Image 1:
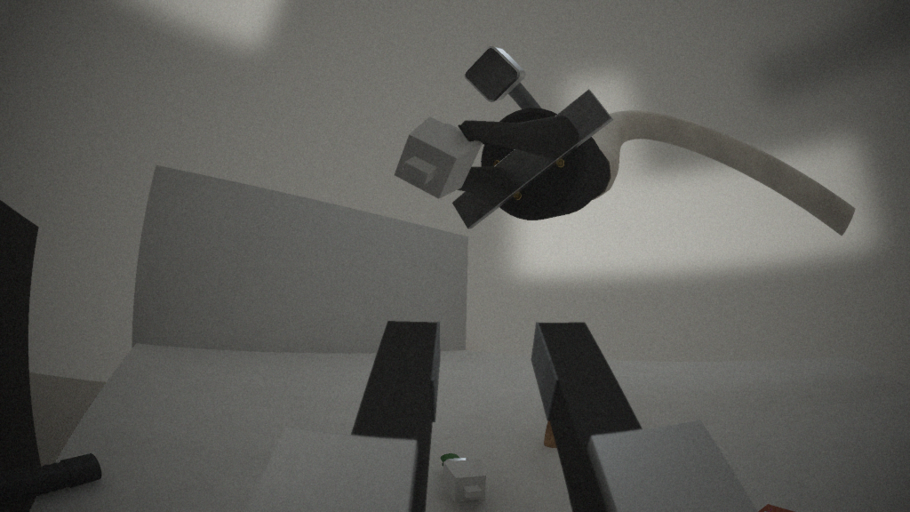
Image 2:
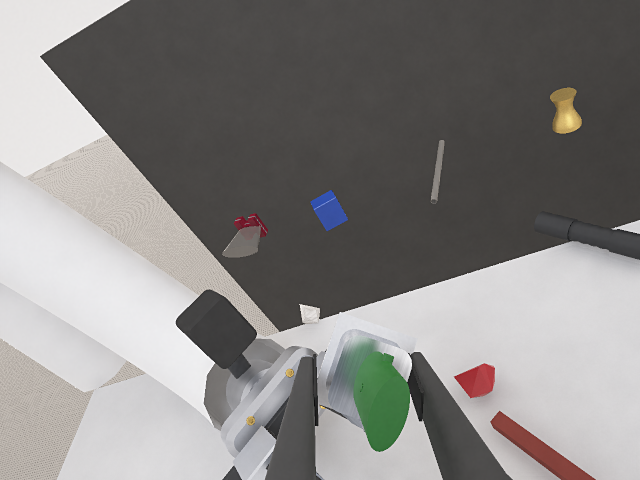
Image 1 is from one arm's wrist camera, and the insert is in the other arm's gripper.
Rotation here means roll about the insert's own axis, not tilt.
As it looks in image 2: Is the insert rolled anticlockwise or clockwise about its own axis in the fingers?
clockwise

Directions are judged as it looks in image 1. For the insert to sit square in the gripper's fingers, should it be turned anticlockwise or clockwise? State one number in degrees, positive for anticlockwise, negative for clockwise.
-21.4
